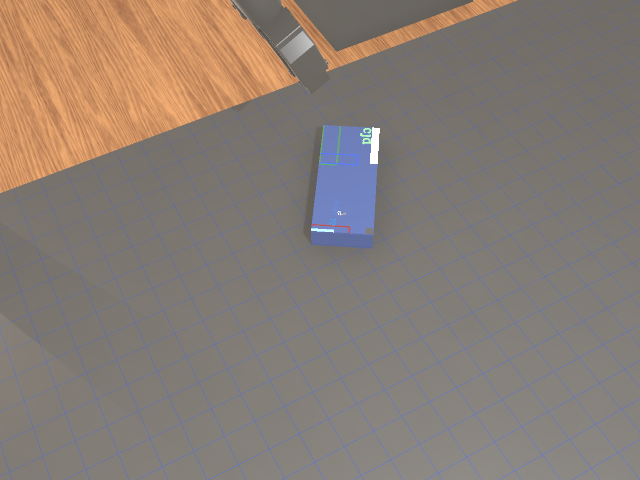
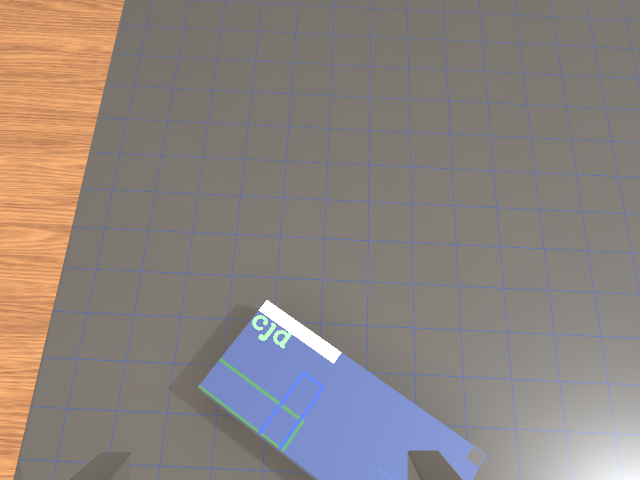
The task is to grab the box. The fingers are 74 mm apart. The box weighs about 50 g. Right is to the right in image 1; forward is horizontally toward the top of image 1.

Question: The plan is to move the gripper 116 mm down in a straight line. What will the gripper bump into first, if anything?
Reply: Nothing
